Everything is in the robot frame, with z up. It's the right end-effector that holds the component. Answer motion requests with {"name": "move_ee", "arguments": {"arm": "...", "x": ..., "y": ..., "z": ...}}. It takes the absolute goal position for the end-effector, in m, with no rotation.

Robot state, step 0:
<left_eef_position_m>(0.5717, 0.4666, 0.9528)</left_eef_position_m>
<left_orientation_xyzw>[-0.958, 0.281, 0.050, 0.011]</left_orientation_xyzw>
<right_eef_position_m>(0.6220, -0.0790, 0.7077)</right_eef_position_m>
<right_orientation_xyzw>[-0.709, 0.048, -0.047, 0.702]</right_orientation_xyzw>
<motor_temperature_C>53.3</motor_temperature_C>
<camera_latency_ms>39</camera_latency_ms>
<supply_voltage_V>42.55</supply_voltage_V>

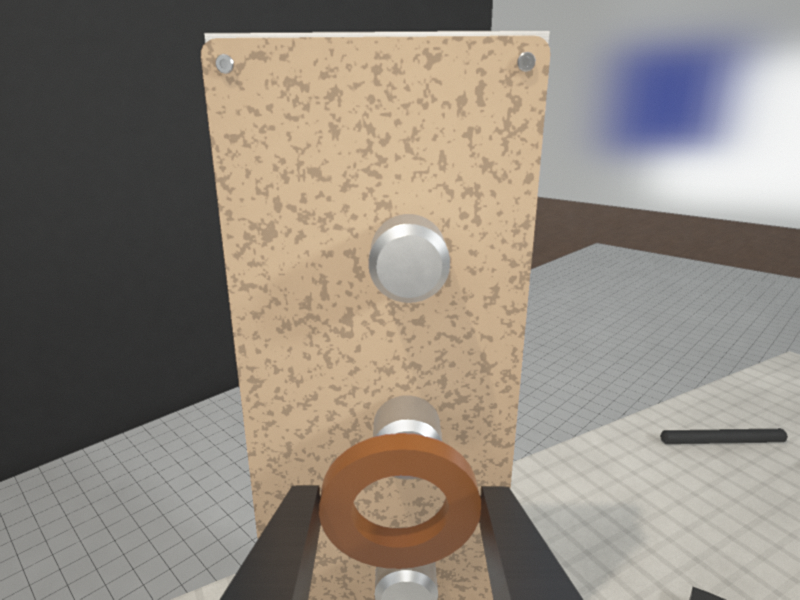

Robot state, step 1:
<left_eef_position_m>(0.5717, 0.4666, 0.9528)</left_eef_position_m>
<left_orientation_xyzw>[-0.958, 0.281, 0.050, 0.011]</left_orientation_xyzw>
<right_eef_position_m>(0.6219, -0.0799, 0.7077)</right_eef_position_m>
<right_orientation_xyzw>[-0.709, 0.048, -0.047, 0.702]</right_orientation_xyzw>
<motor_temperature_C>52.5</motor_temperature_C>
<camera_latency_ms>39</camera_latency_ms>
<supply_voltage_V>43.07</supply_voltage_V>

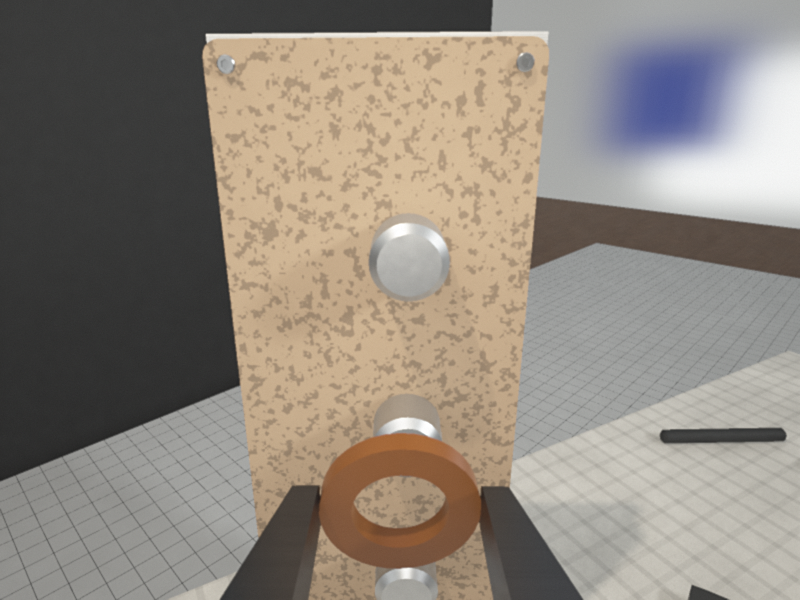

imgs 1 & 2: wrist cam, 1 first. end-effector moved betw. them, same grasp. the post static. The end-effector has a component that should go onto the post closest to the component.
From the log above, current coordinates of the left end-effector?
(0.5717, 0.4666, 0.9528)
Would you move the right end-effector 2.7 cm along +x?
{"name": "move_ee", "arguments": {"arm": "right", "x": 0.6489, "y": -0.0799, "z": 0.7077}}
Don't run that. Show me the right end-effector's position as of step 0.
(0.6220, -0.0790, 0.7077)
